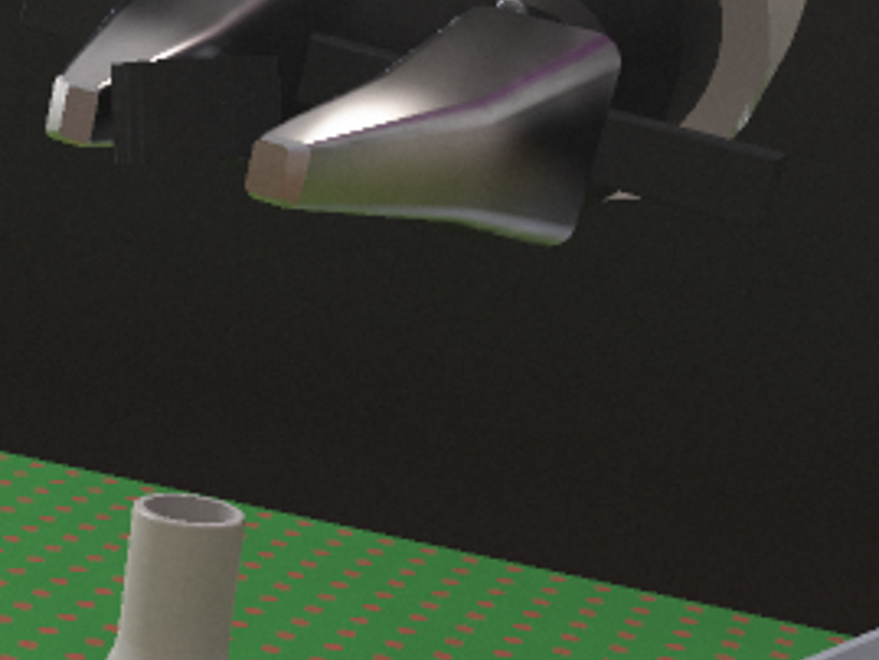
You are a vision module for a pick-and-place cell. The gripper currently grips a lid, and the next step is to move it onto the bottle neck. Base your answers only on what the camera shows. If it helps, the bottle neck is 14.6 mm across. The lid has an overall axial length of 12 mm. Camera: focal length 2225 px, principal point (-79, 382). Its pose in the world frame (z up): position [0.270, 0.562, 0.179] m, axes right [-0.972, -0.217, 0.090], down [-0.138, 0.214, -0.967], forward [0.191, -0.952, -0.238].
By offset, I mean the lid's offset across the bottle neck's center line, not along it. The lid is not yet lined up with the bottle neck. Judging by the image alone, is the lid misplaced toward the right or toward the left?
Toward the left
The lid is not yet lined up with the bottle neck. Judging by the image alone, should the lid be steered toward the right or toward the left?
Toward the right
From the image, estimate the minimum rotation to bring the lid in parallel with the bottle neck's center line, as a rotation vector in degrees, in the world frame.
[-7, -9, 0]
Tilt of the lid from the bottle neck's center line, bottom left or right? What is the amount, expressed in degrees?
Right, 9°
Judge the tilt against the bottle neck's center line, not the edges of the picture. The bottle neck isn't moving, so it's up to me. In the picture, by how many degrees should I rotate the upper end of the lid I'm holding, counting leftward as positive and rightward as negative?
-9°
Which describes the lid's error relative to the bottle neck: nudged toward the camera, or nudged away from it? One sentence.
It's nudged away from the camera.
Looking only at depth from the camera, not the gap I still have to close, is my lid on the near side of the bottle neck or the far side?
It's on the far side.
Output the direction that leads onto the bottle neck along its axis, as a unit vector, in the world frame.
[0.00, 0.00, -1.00]
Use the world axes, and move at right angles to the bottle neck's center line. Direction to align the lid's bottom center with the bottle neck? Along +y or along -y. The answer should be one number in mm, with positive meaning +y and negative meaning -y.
2
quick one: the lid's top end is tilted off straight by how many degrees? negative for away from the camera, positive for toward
-7°
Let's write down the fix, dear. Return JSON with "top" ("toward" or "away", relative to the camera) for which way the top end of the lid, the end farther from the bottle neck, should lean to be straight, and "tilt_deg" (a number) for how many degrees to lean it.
{"top": "toward", "tilt_deg": 7}
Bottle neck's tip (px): (189, 509)
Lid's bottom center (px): (197, 160)
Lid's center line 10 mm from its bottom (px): (194, 80)
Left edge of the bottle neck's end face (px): (134, 502)
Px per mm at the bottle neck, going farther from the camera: 2.2
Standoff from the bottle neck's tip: 45 mm
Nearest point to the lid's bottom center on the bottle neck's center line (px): (232, 166)
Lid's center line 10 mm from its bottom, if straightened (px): (206, 81)
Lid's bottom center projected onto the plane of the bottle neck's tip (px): (155, 499)
